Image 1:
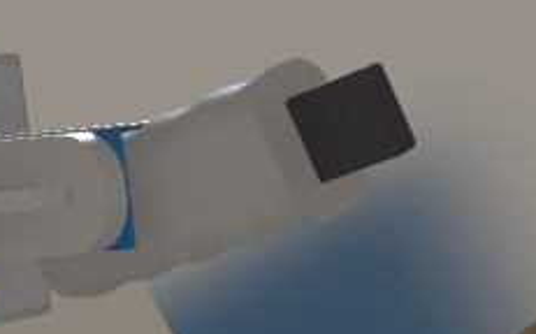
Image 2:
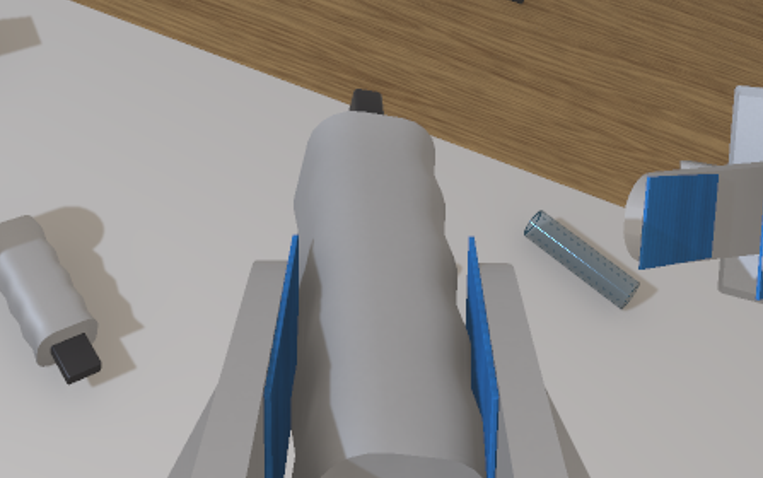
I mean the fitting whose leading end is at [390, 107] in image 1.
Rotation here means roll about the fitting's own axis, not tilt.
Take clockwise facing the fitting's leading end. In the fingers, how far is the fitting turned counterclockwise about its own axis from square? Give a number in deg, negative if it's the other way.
+13
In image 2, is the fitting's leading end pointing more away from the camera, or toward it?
away
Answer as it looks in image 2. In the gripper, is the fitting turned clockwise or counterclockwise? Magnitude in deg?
clockwise, 13 deg
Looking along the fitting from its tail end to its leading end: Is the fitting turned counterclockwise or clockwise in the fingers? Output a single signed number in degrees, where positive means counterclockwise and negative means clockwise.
-13
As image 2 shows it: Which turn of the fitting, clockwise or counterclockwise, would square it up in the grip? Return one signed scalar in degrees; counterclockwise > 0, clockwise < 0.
+13
